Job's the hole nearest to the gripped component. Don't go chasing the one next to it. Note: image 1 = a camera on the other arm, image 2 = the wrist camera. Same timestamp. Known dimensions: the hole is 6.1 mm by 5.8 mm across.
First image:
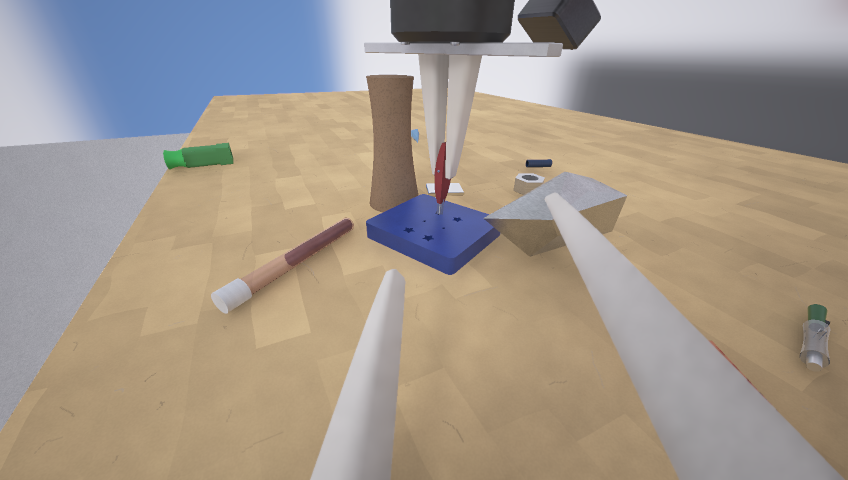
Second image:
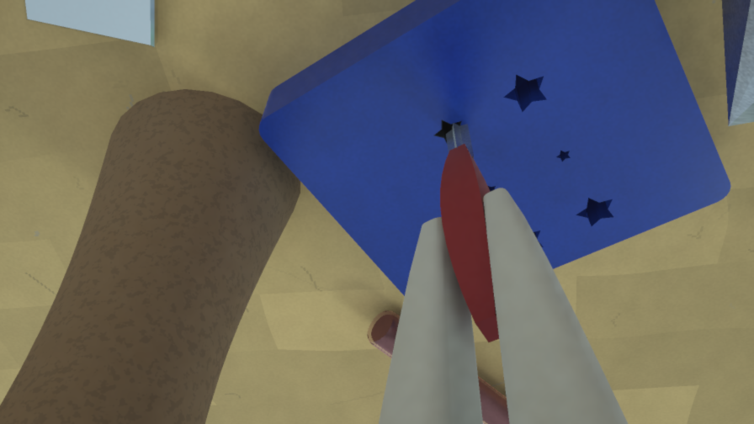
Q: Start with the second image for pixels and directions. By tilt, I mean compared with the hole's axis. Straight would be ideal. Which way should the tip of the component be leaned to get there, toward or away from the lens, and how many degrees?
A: Toward the lens, 1.5°
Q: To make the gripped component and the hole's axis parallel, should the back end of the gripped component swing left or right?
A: Left
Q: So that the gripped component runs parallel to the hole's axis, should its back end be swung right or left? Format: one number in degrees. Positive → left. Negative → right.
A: +1.9
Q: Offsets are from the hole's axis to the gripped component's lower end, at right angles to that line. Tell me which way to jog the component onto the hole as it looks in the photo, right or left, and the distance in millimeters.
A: Left, 1.7 millimeters
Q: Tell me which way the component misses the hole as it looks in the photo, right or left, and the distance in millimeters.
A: Right, 1.7 millimeters
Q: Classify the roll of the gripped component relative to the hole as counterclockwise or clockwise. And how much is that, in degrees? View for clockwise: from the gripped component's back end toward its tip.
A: Clockwise, 3.8°
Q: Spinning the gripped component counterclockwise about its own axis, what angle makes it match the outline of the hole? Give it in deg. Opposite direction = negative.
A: +3.8
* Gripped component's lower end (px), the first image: (439, 213)
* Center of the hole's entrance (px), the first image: (438, 213)
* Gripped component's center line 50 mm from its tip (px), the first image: (445, 148)
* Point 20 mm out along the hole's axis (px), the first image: (439, 188)
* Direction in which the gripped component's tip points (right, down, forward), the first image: [-0.05, 0.85, 0.53]
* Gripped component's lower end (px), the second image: (458, 131)
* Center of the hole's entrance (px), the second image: (450, 132)
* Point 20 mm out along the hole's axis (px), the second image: (455, 191)
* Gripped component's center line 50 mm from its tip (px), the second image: (488, 309)
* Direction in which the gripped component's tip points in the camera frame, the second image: [0.00, -0.61, 0.79]
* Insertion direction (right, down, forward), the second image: [0.03, -0.63, 0.77]
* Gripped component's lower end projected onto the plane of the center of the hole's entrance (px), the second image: (458, 130)
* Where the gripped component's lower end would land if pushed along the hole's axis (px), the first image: (439, 213)
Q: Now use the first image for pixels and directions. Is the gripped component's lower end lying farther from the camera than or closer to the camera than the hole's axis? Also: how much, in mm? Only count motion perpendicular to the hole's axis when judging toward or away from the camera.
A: Closer, 1.4 mm
